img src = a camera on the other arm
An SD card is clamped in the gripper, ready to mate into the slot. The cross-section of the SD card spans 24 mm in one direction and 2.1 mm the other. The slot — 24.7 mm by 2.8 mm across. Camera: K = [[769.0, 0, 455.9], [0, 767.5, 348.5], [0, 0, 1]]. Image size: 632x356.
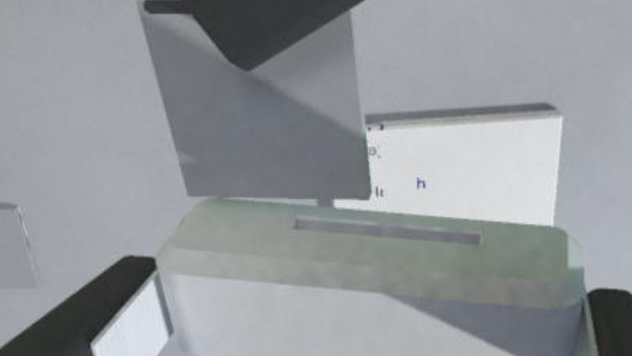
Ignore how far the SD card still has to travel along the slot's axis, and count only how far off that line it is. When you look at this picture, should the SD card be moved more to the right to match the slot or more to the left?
right

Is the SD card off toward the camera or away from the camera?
away from the camera

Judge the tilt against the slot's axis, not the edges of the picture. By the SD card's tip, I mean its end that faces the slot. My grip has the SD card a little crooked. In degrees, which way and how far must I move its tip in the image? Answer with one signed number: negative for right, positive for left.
2.7°

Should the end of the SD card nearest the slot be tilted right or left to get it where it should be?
left

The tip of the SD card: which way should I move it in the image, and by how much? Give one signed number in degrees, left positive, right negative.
2.7°

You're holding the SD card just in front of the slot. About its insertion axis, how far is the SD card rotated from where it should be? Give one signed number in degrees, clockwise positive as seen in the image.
-2.0°
